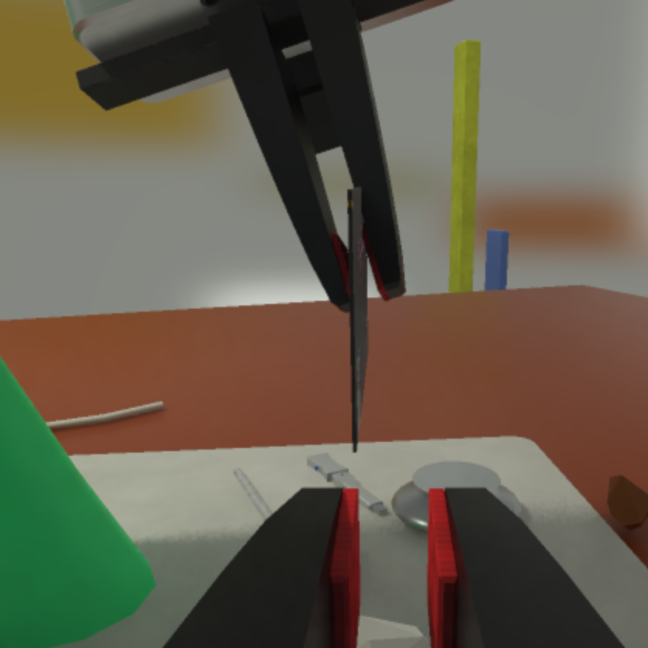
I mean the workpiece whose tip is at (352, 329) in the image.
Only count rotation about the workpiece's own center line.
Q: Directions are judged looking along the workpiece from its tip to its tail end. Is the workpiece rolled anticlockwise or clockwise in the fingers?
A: Clockwise
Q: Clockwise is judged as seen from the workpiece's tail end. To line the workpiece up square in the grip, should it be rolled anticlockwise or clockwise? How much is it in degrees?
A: 17 degrees clockwise
